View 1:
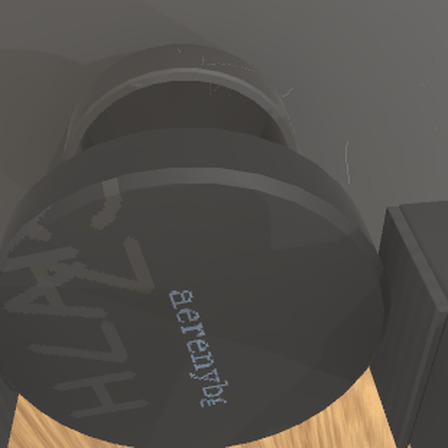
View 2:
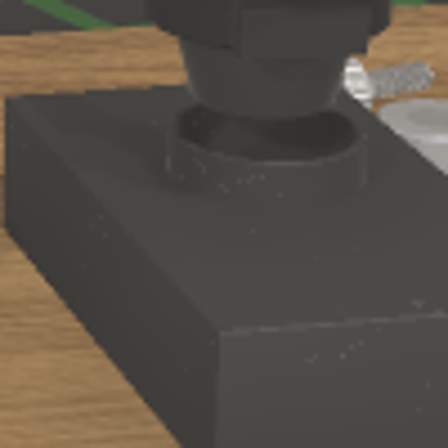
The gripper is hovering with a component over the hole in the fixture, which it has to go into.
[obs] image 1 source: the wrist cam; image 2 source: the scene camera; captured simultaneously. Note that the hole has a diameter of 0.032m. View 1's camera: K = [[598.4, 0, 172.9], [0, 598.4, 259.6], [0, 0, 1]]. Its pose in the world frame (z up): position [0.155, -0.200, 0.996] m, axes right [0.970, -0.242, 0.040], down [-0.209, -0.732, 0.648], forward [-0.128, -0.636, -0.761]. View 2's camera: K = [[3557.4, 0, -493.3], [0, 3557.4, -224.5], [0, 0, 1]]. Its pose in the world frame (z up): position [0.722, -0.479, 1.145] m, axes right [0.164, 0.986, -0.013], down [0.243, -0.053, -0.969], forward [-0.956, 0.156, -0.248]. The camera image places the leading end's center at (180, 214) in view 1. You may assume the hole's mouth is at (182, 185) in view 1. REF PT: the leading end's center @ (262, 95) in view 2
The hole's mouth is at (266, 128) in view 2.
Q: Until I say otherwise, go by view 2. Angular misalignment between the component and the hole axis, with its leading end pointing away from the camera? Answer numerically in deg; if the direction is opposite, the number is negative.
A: -1.0

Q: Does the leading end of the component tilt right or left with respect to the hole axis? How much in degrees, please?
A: 0.6° right

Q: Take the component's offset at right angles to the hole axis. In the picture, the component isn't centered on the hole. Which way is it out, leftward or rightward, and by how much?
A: Leftward, 1 mm

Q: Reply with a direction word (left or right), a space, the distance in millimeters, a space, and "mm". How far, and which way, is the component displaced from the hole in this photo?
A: left 1 mm
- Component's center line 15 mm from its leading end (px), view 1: (183, 289)
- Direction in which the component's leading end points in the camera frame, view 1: [-0.02, -0.65, 0.76]
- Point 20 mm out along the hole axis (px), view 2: (271, 23)
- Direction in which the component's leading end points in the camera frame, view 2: [0.02, 0.97, 0.23]
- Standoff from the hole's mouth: 6 mm
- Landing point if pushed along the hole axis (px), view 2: (261, 127)
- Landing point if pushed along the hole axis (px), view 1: (178, 190)

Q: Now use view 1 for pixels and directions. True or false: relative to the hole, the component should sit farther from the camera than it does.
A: False

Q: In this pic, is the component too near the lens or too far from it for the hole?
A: Too far

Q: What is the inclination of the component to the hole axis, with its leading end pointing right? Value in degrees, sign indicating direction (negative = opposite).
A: 1.1
